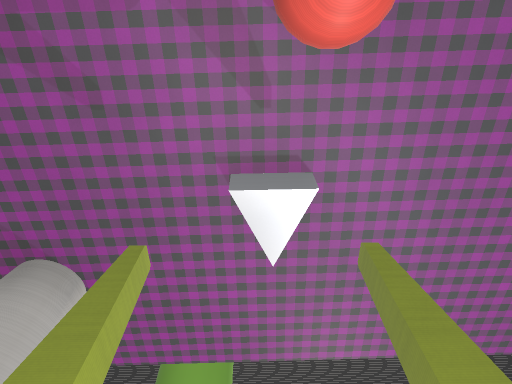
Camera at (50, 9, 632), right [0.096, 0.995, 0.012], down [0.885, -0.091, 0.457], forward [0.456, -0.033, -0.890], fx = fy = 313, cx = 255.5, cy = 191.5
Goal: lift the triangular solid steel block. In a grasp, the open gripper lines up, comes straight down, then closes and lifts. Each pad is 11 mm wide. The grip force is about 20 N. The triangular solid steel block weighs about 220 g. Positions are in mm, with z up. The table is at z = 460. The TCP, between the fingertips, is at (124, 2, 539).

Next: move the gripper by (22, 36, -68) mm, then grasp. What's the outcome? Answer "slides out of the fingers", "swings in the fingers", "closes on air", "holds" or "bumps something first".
bumps something first
